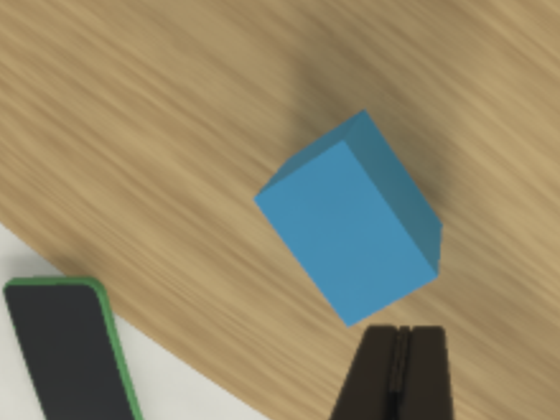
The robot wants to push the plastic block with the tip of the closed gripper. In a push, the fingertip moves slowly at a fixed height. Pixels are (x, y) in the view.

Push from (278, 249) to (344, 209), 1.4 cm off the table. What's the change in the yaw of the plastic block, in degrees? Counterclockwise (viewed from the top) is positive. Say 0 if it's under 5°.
0
